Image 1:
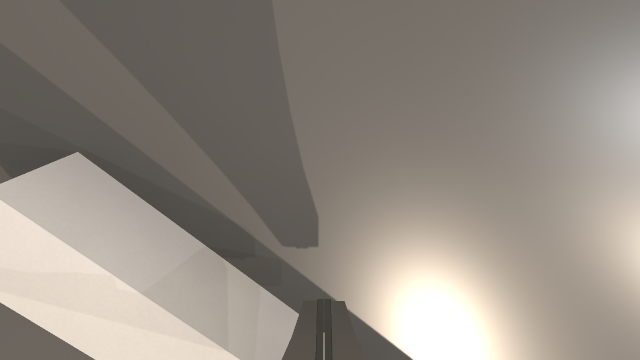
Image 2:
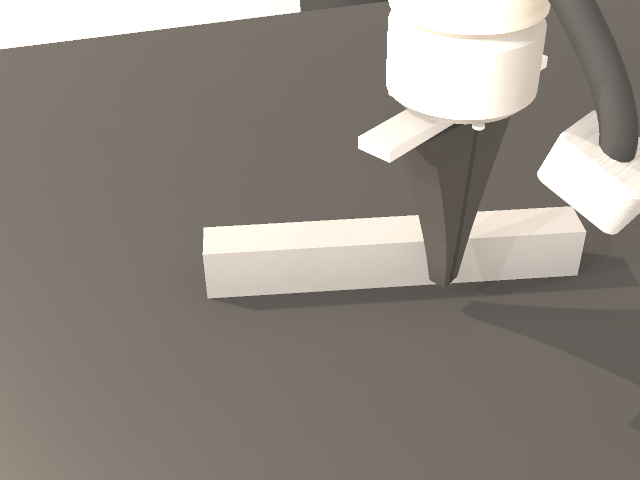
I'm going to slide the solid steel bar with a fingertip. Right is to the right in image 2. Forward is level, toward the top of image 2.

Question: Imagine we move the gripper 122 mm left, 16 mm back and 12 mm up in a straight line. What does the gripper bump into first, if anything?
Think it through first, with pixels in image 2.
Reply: Path of the gripper's tip: [442, 280] to [183, 283]
Height above the table: 15 mm to 26 mm
Nothing is in the way.
Answer: Nothing
